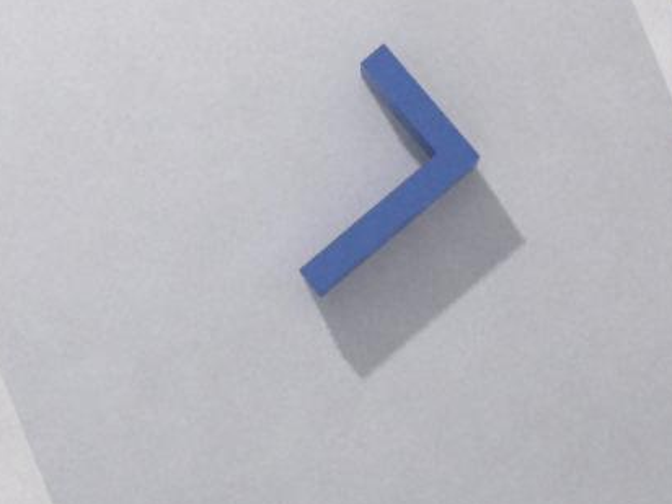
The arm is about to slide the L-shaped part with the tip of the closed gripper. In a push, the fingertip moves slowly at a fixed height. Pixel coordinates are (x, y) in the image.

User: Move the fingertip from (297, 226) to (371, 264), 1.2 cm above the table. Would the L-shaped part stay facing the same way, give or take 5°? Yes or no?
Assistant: No
